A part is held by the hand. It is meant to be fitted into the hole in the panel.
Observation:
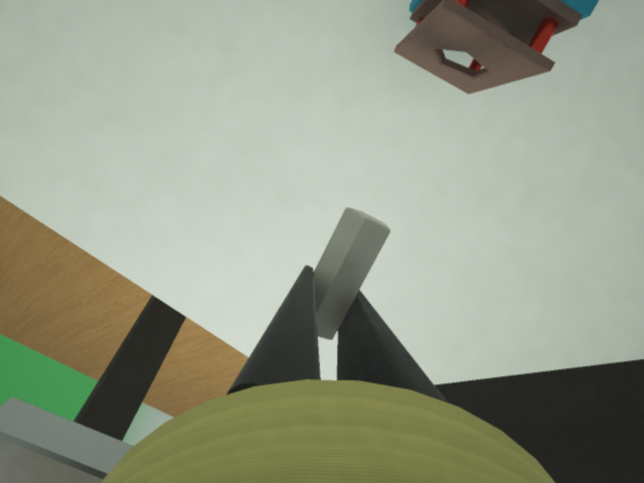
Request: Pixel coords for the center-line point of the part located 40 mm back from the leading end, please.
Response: (327, 299)

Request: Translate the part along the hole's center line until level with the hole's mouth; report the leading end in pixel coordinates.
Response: (454, 55)

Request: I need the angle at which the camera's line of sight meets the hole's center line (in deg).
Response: 71 deg

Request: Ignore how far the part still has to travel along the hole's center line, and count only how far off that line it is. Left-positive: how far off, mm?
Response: 4 mm

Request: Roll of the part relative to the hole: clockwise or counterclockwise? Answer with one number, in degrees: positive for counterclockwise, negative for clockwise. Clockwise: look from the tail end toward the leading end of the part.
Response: +5

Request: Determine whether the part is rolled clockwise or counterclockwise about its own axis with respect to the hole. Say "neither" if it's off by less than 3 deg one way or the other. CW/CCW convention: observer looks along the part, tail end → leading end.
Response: counterclockwise

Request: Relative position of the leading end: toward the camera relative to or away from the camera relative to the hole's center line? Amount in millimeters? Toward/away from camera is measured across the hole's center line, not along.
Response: toward, 5 mm

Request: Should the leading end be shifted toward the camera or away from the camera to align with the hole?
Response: away

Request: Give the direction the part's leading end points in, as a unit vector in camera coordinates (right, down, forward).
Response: [0.43, -0.88, -0.21]

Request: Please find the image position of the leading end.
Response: (370, 217)

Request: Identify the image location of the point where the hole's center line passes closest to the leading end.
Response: (378, 220)

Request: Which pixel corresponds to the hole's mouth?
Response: (460, 64)
